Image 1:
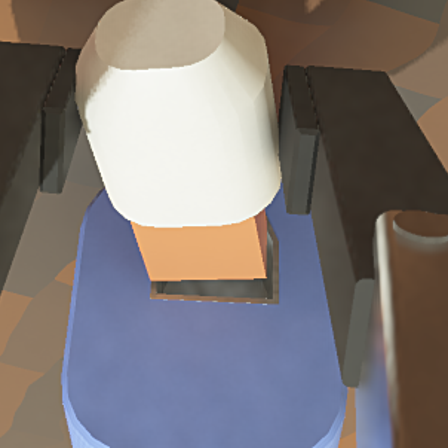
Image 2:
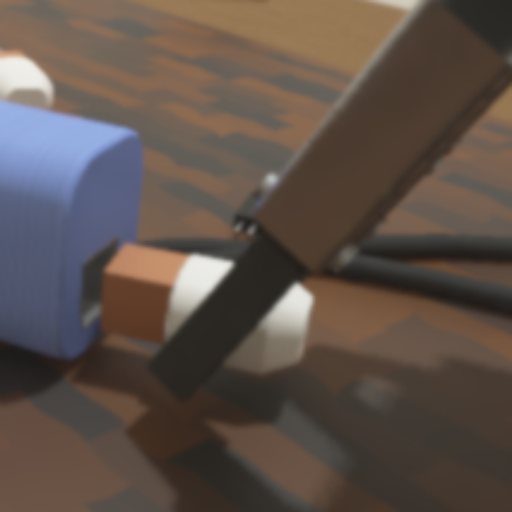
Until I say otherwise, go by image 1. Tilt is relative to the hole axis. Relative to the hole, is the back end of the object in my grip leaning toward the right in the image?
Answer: No
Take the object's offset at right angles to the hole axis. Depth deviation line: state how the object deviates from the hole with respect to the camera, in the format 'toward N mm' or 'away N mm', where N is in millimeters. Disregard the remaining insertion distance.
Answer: away 0.7 mm
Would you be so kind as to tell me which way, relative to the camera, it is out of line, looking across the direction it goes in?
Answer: Away from the camera
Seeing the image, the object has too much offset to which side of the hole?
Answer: The left
